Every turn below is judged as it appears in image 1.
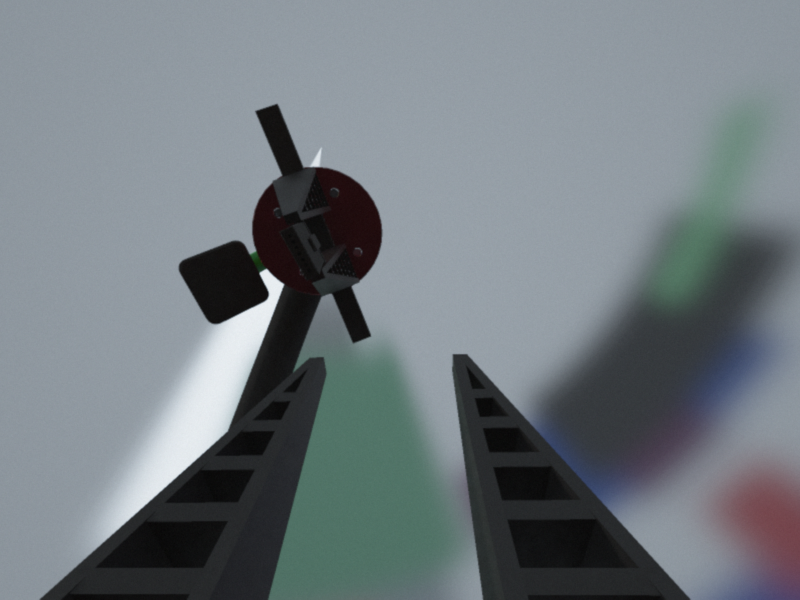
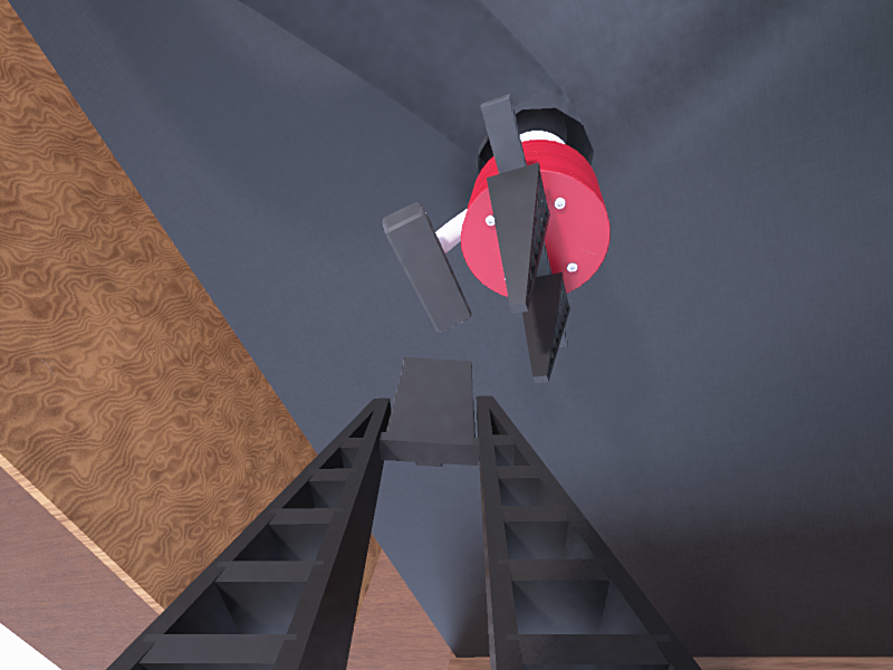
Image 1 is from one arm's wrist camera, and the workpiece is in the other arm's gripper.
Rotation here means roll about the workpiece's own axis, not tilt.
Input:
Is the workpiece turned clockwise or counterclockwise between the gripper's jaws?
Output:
counterclockwise

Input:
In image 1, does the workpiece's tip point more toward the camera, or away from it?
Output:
toward

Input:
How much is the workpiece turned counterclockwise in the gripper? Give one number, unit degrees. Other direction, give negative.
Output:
+5.7
